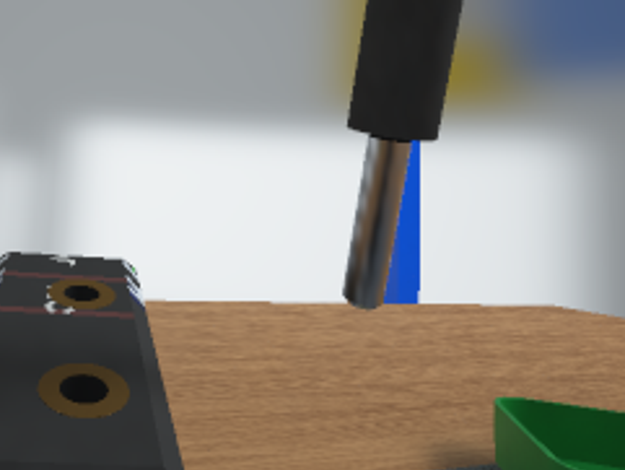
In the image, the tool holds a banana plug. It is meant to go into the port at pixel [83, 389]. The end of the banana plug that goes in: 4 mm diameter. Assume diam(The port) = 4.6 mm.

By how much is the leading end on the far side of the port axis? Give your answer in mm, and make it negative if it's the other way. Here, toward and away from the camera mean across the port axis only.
14.2
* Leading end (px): (361, 303)
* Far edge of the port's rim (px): (90, 375)
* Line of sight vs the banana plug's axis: 68.1°
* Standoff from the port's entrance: 7.3 mm
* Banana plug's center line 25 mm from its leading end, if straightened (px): (403, 61)
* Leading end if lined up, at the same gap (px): (90, 315)
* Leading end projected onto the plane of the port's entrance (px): (350, 368)
